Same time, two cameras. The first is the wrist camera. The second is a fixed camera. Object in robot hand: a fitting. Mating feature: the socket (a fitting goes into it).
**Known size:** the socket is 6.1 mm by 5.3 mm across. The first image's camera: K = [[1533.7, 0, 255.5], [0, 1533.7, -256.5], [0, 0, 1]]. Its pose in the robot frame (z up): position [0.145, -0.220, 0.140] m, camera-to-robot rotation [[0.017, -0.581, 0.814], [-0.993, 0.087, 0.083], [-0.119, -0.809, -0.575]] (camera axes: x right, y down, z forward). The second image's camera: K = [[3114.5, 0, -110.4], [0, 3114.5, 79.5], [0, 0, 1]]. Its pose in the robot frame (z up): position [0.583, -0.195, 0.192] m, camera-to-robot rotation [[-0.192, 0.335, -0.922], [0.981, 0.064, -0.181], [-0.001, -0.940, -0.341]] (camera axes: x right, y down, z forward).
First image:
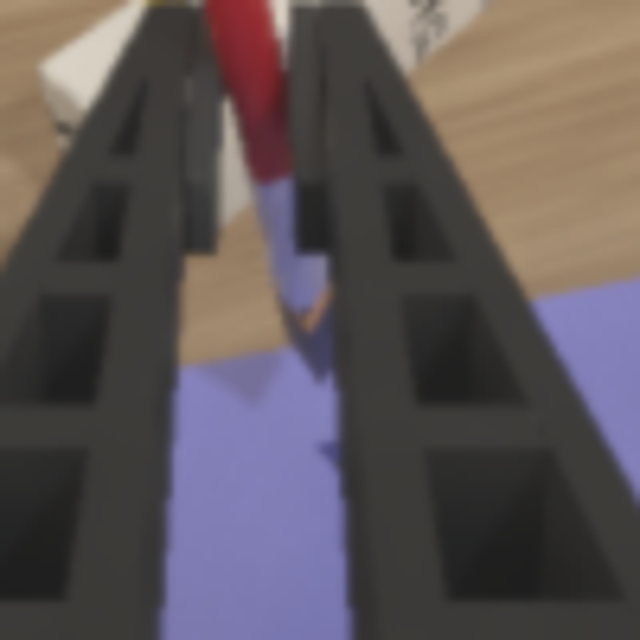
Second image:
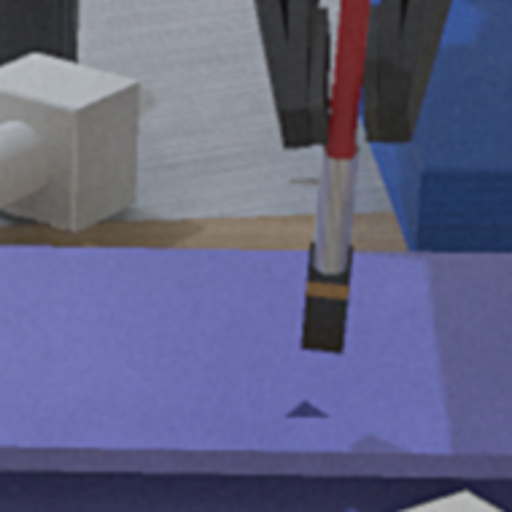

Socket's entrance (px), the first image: [352, 457]
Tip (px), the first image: [320, 354]
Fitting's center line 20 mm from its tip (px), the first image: [284, 199]
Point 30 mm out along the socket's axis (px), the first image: [318, 236]
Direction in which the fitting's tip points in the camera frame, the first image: [0.16, 0.81, 0.57]
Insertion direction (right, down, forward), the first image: [0.12, 0.81, 0.58]
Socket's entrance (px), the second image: [306, 411]
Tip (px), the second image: [322, 347]
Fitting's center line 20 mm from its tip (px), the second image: [336, 201]
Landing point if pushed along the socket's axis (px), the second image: [318, 422]
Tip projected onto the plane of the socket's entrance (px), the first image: [331, 425]
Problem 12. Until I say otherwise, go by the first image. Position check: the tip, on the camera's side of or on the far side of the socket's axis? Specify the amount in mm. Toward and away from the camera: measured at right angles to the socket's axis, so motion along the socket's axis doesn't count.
3.1 mm to the far side
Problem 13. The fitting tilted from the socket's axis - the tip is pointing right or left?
Right
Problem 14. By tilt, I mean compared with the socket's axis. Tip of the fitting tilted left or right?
Right
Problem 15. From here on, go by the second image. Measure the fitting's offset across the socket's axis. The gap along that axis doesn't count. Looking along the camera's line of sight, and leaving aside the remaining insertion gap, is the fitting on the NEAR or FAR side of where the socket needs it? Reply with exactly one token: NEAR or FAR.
NEAR
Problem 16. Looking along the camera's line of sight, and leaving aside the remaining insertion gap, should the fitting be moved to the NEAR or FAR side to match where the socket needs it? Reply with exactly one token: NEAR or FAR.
FAR
